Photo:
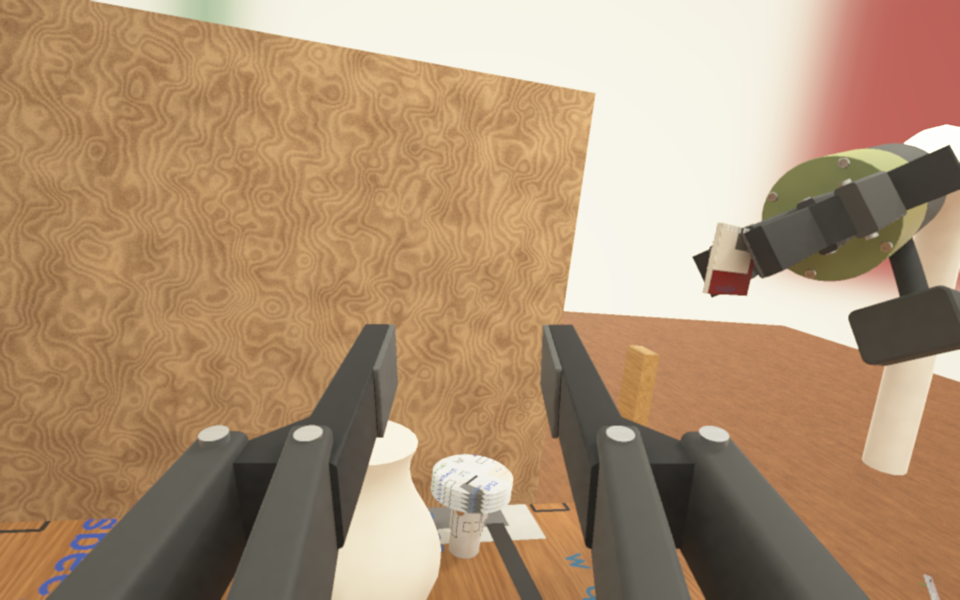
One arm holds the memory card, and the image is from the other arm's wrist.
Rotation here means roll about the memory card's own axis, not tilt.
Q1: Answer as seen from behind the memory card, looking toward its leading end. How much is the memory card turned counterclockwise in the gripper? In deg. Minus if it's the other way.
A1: +31.5

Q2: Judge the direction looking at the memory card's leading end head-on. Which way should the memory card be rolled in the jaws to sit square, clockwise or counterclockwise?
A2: counterclockwise

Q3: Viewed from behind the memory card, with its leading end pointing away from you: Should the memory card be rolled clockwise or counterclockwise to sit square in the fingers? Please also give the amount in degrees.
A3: 31.5° clockwise
